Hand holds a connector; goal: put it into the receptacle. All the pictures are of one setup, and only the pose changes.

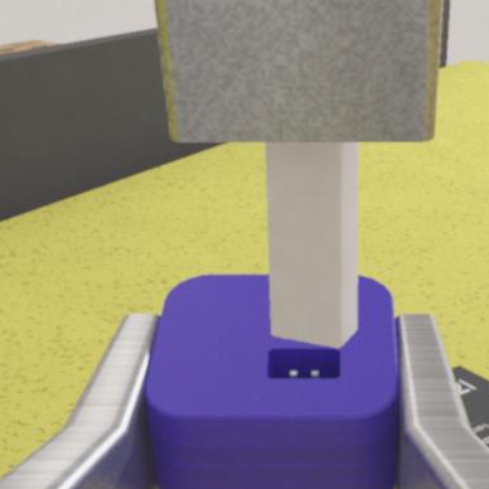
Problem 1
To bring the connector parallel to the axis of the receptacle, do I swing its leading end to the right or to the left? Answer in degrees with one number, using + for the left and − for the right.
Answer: -1
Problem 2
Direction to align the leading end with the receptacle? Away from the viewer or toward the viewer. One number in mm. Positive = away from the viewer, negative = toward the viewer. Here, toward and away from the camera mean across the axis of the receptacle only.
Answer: 7.3
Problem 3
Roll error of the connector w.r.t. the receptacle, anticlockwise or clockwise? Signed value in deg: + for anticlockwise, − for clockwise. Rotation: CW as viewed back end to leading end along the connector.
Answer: -22
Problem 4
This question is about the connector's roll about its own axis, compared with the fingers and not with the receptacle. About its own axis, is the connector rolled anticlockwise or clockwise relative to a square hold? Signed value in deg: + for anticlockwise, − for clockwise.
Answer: -22
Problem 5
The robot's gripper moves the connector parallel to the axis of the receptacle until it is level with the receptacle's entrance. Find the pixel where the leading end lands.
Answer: (315, 405)

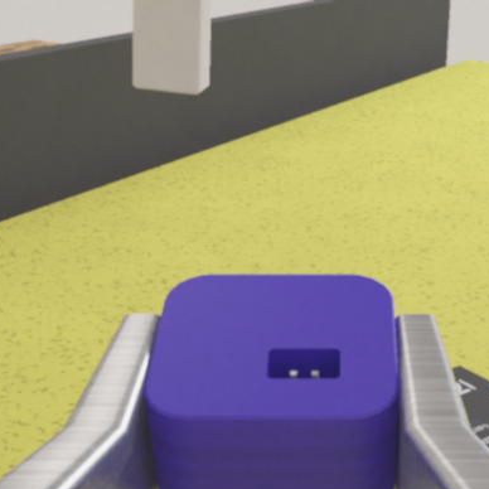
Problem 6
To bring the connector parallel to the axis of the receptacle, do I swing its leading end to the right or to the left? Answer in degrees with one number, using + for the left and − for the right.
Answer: -6
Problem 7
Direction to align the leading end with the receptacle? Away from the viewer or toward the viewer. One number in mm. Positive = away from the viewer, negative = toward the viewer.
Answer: -23.2
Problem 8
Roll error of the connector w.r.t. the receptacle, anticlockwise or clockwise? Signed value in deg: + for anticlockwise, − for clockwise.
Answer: -9
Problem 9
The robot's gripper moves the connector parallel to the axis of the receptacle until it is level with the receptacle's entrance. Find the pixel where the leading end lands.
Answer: (189, 260)

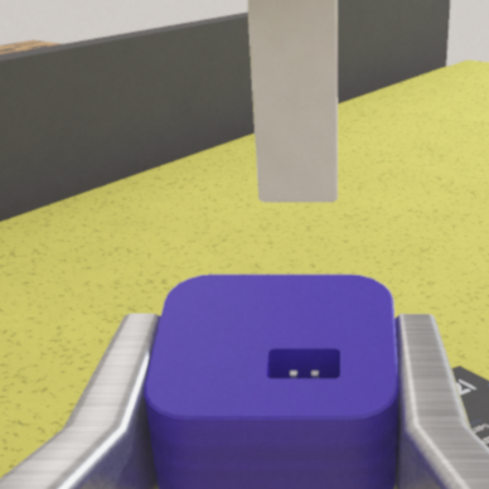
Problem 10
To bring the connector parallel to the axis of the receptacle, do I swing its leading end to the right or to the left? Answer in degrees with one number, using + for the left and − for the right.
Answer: 0
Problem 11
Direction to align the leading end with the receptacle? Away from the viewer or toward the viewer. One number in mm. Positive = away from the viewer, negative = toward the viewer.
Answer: 0.0
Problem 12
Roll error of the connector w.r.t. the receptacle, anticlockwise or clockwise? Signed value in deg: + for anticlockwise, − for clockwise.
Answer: 0
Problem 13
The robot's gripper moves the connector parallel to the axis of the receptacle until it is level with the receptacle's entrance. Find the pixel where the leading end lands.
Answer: (303, 363)

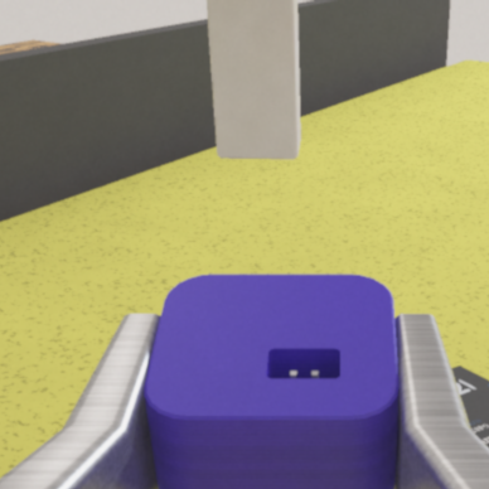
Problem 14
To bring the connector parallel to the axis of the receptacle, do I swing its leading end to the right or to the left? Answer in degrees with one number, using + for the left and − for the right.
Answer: 0
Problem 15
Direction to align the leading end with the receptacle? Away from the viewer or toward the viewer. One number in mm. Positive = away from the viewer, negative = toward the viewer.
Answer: -0.8
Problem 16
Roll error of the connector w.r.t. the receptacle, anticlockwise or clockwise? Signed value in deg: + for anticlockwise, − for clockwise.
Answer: -2
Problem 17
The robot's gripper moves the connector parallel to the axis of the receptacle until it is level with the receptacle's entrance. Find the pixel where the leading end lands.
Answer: (271, 360)

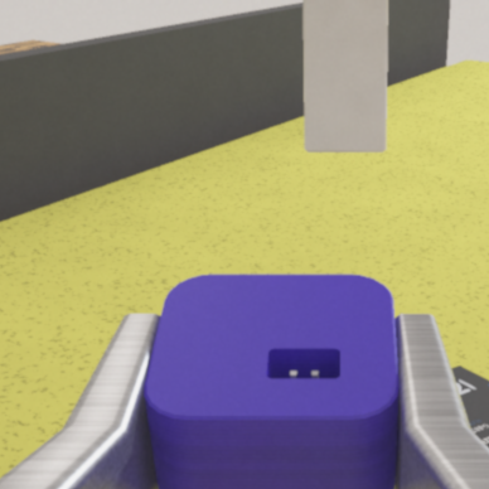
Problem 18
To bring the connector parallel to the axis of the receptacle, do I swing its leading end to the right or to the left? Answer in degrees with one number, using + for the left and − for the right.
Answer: -1
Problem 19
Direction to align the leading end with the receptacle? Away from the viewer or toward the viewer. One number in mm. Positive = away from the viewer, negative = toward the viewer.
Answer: 0.3
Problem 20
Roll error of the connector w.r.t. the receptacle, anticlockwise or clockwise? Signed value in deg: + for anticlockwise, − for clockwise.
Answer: 0
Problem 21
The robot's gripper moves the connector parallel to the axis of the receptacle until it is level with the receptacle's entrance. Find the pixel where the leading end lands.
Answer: (345, 364)

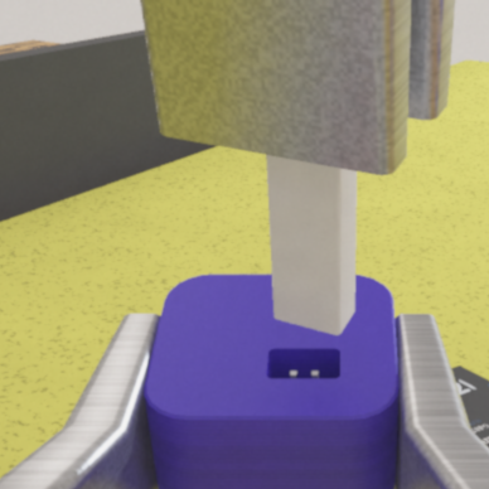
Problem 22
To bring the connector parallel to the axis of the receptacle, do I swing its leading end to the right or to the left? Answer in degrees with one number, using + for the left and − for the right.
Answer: 0
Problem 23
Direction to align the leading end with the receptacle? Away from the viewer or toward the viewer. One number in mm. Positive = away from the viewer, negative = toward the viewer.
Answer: 0.4
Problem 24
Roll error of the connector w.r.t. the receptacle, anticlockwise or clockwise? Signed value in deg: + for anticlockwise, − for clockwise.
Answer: -22
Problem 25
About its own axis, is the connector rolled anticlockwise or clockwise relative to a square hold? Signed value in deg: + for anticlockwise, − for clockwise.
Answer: 0
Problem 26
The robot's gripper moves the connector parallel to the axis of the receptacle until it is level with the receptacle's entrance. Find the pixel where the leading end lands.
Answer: (315, 365)

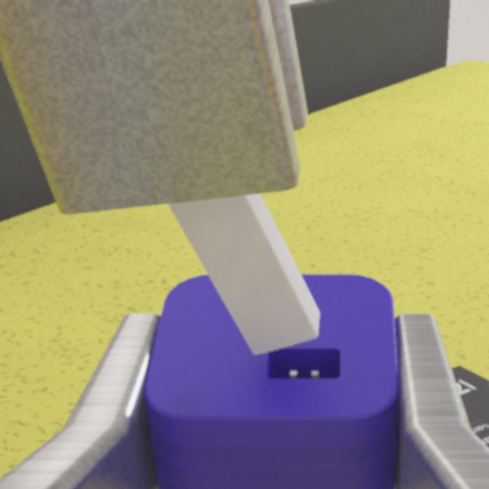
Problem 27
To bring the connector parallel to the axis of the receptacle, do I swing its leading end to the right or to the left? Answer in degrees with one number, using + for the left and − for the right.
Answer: 21
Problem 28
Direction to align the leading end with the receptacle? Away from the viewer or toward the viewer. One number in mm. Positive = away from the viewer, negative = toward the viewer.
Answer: -1.2
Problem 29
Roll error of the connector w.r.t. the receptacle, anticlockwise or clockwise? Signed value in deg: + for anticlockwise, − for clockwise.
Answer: -2
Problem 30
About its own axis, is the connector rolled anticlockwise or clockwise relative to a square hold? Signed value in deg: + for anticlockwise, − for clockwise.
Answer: 0
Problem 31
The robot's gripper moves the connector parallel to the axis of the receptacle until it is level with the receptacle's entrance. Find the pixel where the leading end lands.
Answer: (288, 357)

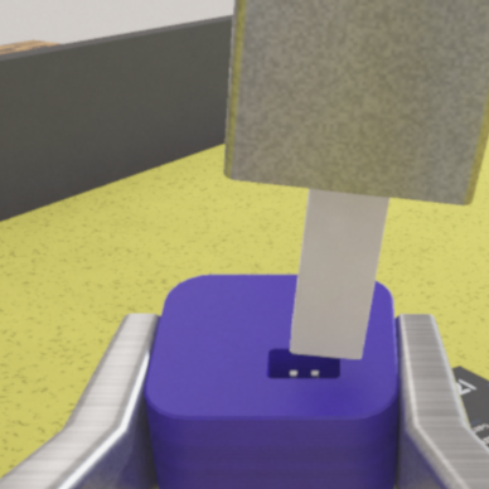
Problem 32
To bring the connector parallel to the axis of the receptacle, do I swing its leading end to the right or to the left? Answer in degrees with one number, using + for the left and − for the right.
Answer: -7
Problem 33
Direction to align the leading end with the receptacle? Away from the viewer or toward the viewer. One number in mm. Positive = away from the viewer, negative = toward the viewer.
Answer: 1.3
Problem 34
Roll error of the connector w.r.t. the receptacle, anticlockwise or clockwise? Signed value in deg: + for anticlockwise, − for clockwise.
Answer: 0
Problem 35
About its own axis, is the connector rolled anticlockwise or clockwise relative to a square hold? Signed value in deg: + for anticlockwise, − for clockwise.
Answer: 0
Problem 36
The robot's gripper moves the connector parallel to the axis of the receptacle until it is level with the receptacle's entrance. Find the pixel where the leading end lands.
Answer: (326, 369)
